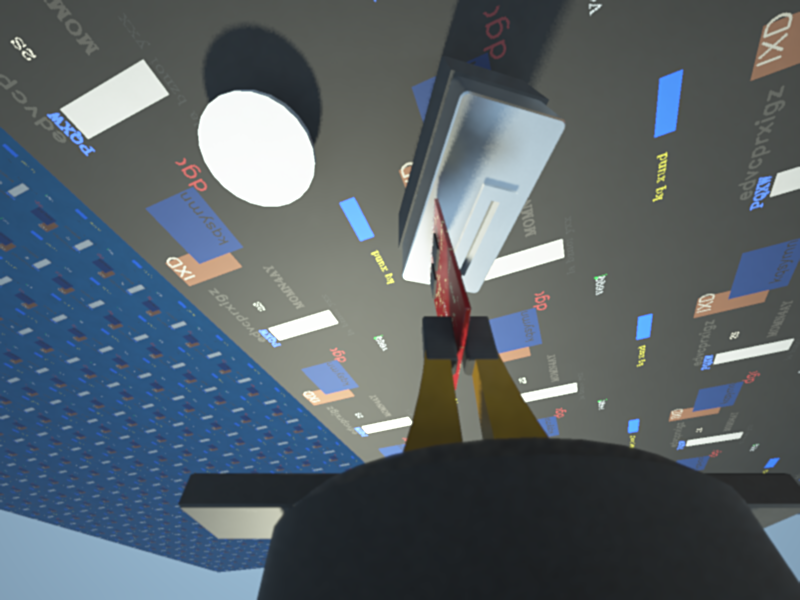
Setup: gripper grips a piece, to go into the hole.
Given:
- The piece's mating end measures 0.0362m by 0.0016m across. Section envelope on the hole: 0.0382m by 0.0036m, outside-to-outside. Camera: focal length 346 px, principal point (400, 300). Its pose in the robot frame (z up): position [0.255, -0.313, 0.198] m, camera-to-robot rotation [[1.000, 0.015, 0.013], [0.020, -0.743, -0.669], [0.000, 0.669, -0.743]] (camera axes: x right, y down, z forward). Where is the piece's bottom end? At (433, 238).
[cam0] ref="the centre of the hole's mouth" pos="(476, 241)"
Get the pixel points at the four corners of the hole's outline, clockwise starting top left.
(491, 200), (499, 202), (464, 276), (457, 274)

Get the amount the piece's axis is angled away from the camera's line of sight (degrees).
33°

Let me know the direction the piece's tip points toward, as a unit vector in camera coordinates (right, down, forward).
[-0.05, -0.67, 0.74]

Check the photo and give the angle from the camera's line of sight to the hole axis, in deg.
34°

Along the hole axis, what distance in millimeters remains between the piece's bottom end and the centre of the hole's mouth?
2.8 mm

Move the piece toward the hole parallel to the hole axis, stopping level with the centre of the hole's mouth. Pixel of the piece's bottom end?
(432, 235)

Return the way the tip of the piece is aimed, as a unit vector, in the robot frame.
[-0.05, 0.00, -1.00]

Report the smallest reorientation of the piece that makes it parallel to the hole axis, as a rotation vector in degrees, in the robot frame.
[0, -3, 0]

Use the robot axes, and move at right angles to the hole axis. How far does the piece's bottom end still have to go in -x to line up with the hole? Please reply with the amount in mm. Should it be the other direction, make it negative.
-19.4

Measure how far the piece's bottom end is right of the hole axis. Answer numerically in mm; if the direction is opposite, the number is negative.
-17.7

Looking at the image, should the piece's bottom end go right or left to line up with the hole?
right

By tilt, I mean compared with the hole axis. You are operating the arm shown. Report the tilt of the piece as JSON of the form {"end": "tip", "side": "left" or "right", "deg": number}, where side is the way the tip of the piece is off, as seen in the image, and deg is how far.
{"end": "tip", "side": "left", "deg": 3}

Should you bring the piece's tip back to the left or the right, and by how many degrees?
The right, 3°

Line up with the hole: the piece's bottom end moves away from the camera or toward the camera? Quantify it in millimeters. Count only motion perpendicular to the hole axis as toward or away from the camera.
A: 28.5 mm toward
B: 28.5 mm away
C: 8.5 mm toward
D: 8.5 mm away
D

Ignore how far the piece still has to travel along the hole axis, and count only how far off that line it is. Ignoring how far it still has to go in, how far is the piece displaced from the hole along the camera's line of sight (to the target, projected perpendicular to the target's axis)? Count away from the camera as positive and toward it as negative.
-8.5 mm

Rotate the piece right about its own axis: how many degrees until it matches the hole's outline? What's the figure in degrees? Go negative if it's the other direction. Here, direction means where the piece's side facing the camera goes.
14

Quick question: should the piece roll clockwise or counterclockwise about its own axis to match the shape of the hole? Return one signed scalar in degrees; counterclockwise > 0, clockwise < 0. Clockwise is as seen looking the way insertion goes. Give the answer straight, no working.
-14

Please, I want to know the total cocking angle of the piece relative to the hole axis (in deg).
3°
